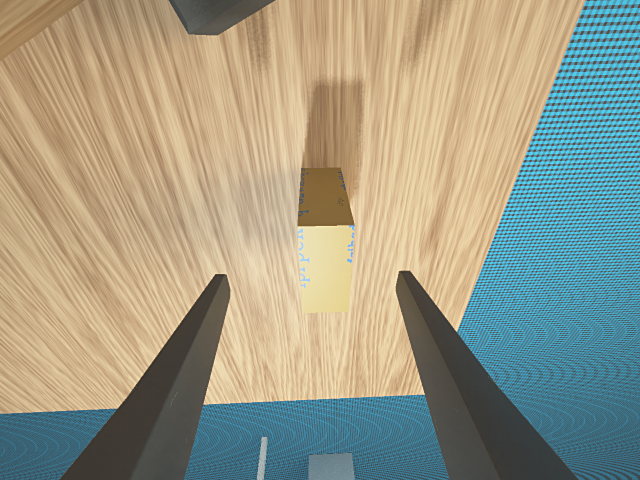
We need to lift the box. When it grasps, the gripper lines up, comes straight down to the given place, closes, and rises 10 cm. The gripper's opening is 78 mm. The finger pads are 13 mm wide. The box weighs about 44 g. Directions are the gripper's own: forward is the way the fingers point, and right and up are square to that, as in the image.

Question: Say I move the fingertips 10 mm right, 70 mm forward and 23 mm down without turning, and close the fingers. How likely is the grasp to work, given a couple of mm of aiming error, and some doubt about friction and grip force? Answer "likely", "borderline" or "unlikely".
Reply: likely

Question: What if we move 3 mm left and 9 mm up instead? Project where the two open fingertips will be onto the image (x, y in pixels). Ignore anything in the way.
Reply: (217, 268) and (392, 264)

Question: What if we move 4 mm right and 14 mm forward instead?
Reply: (244, 263) and (398, 260)
